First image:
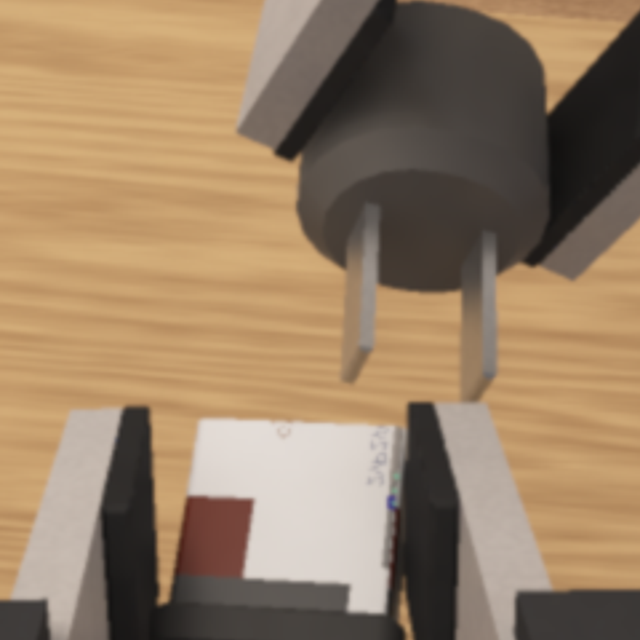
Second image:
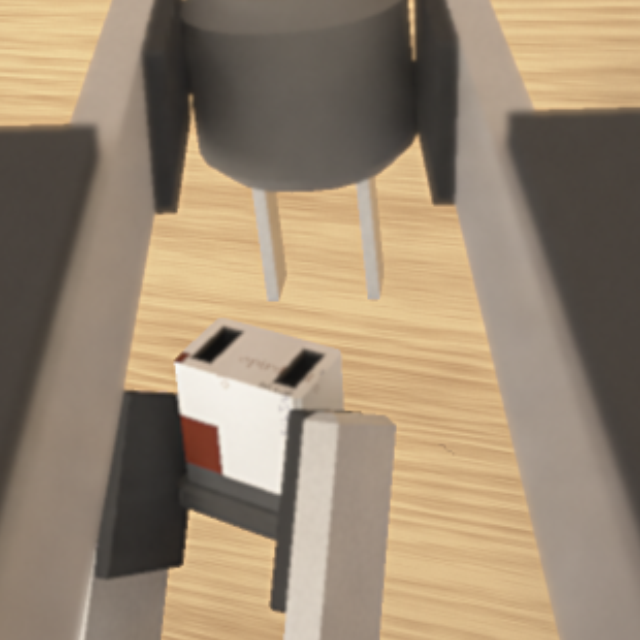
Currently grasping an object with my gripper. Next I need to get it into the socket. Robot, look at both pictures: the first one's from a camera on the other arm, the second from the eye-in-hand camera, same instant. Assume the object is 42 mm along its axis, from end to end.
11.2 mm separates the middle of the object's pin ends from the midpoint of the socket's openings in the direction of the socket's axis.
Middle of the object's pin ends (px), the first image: [417, 381]
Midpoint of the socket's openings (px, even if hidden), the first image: [307, 456]
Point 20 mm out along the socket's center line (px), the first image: [328, 289]
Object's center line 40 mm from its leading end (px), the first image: [425, 83]
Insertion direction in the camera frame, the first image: [-0.11, 0.87, -0.48]
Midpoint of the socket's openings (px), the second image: [257, 356]
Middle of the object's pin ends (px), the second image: [326, 289]
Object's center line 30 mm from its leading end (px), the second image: [301, 69]
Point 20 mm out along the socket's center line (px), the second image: [245, 223]
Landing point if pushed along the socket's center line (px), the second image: [331, 362]
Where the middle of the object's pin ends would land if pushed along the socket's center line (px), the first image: [408, 477]

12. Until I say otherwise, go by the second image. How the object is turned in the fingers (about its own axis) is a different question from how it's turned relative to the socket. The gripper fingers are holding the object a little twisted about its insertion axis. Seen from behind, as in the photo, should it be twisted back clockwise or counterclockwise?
Counterclockwise

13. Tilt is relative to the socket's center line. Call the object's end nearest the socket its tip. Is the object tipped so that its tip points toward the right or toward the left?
Its tip points toward the right.

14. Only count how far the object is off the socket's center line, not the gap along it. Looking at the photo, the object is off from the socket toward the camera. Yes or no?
Yes

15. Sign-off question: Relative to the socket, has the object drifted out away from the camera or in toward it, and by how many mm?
In toward the camera, 3 mm

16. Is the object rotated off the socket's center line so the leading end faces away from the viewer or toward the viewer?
Toward

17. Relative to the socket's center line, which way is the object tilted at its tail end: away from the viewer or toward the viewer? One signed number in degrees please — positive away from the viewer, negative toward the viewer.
2

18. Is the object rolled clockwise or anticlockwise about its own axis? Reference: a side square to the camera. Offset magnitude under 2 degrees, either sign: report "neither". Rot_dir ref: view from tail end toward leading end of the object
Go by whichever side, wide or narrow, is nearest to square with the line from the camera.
Clockwise

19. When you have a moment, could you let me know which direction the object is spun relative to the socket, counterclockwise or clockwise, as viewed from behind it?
Counterclockwise

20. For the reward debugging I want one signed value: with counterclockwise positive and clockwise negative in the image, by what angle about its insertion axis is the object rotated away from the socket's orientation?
21°

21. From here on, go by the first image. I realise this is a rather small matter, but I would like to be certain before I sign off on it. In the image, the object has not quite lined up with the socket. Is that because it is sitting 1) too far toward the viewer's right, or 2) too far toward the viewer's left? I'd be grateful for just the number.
1
